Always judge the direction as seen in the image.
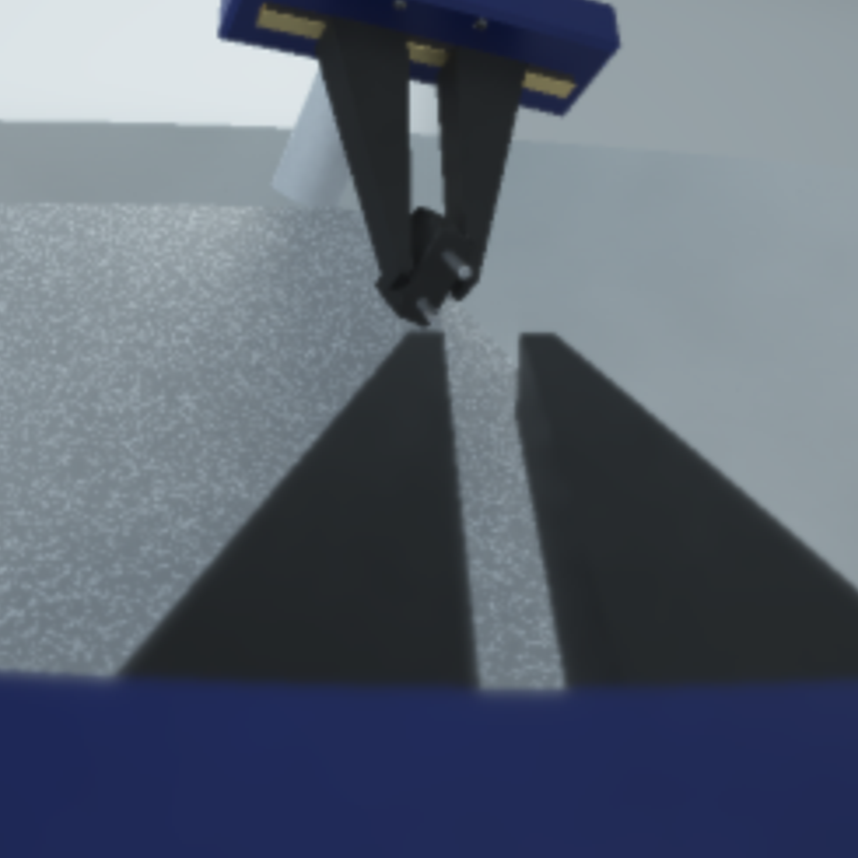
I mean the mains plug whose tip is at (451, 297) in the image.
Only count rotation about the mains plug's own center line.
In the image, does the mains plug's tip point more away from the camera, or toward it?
Toward
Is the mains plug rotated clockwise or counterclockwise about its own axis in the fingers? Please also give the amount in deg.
Clockwise, 14°
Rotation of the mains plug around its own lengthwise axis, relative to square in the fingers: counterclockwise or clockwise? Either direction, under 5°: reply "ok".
Clockwise
